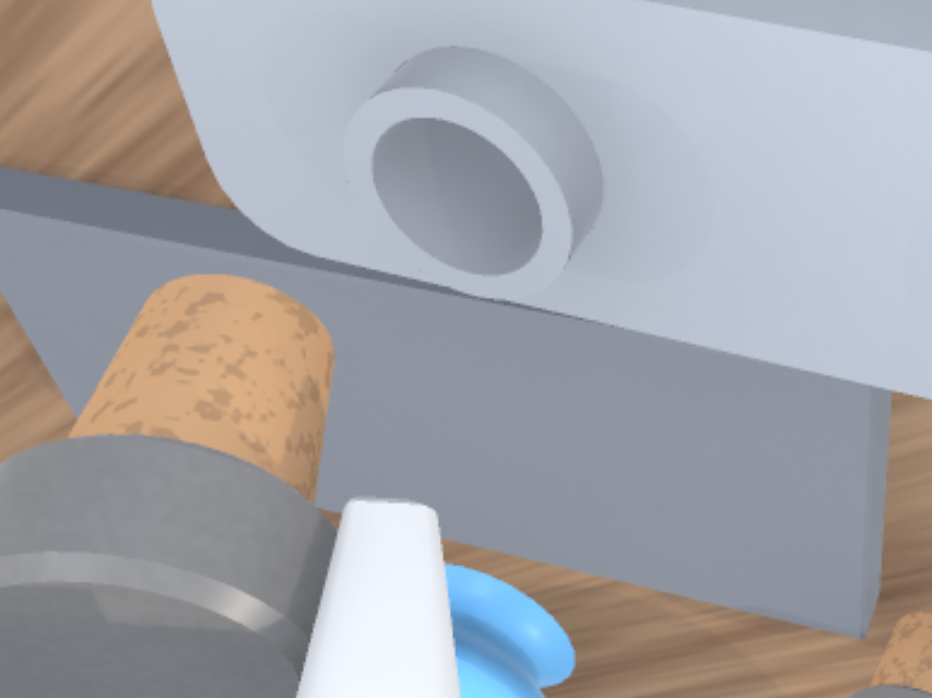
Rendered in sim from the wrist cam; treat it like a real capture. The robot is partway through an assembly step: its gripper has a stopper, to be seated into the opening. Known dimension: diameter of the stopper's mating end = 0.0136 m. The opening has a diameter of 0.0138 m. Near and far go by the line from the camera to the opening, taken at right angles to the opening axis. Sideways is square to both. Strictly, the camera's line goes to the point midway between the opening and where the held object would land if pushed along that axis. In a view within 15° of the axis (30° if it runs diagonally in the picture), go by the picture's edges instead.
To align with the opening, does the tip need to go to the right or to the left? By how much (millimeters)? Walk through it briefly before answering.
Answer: Tip at (240, 340), opening at (456, 200)
Gap along the axis ≈ 20.0 mm
Pushed straight in, it lands at (397, 168)
Its miss has a component of 65.8 px to the left
Scale that way ≈ 14.24 px/mm
Offset = 65.8 / 14.24 = 4.6 mm
=> Right, 4.6 mm
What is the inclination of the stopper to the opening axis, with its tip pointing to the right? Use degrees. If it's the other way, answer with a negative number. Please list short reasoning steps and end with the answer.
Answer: Tip at (240, 340)
20 mm back along its center line: (148, 612)
If it were straight, that would be at (20, 580)
The difference has a component of 118.3 px to the right
At about 20.03 px/mm, that's 118.3 / 20.03 = 5.9 mm
Its back end leans asin(5.9 / 20) = 17° that way, so its tip points to the left
=> -17
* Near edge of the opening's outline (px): (502, 151)
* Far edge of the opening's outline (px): (415, 244)
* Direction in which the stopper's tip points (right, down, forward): [-0.02, -0.78, 0.63]
